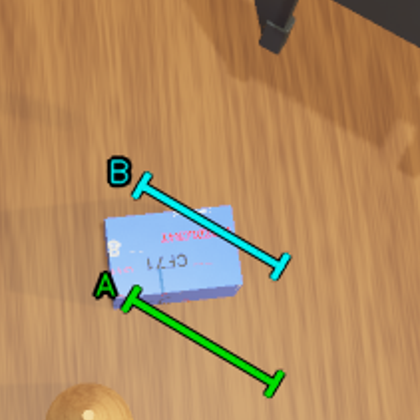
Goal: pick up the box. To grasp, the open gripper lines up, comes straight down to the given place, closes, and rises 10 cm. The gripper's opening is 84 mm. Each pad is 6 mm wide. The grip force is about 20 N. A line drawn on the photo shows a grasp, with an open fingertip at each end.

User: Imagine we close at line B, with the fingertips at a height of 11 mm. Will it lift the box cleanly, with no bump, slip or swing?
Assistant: No.
